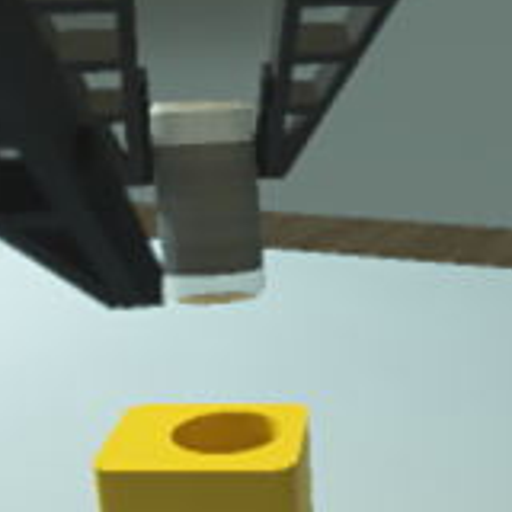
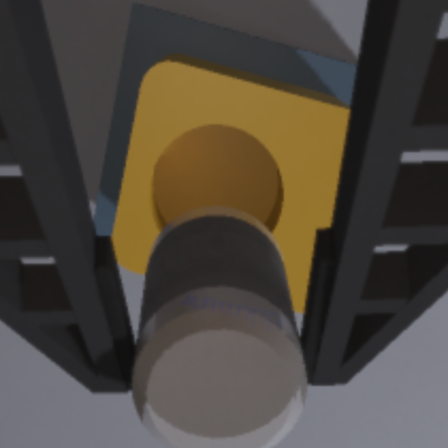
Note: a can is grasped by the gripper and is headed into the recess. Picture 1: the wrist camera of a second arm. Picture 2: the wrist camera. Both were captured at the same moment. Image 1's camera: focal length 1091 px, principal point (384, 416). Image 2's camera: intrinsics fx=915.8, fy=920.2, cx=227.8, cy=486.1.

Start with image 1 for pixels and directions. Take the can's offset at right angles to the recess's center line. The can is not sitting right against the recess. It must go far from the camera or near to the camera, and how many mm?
Near to the camera, by 7 mm.
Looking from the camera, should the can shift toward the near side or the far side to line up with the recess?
Near side
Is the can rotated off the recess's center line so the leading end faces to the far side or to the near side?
near side
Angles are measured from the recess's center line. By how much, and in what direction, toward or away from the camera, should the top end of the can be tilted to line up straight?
8° toward the camera
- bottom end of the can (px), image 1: (216, 298)
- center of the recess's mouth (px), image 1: (226, 431)
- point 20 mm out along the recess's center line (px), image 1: (220, 351)
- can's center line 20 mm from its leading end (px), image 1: (208, 210)
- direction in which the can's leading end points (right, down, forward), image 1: [0.05, 0.96, 0.26]
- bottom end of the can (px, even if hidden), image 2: (215, 270)
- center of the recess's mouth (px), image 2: (216, 196)
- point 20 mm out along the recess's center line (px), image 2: (217, 216)
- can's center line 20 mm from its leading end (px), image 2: (217, 320)
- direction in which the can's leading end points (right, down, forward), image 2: [-0.03, -0.57, 0.82]
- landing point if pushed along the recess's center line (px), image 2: (214, 232)
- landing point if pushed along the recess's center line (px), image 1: (226, 420)
